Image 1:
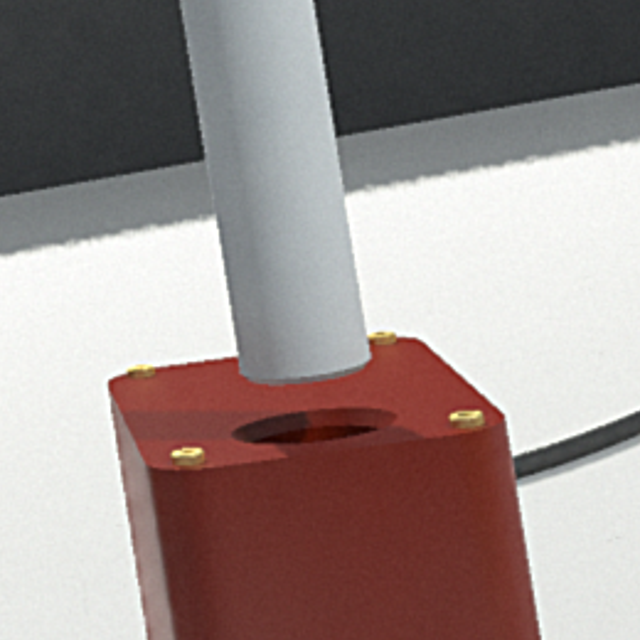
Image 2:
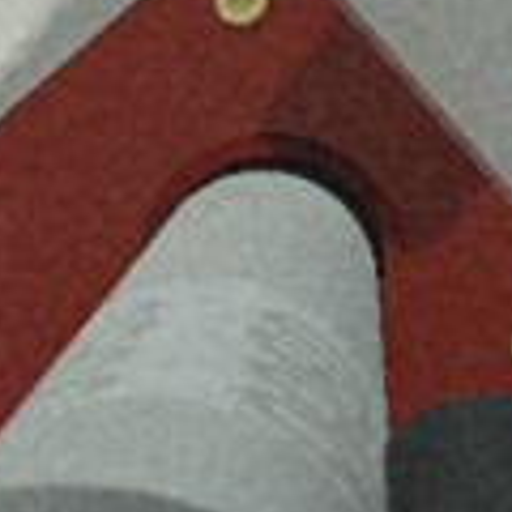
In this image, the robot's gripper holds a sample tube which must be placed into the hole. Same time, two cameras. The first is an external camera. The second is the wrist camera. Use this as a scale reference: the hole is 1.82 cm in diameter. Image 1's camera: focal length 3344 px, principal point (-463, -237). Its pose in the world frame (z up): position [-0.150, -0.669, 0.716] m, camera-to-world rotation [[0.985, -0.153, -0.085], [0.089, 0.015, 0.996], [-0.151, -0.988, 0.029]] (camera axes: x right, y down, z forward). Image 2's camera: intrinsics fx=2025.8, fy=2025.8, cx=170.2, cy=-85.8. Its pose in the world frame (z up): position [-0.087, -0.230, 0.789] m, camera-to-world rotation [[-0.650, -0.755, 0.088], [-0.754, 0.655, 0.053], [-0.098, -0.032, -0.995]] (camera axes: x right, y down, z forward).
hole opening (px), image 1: (313, 425)
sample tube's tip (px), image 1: (306, 371)
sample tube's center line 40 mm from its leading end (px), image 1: (258, 78)
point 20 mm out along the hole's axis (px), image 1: (290, 278)
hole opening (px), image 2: (272, 270)
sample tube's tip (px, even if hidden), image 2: (263, 283)
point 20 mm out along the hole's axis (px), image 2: (258, 310)
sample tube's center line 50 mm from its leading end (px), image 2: (220, 425)
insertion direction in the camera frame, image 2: [0.10, 0.03, 0.99]
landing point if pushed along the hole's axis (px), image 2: (268, 270)
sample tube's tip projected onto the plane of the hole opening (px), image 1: (314, 425)
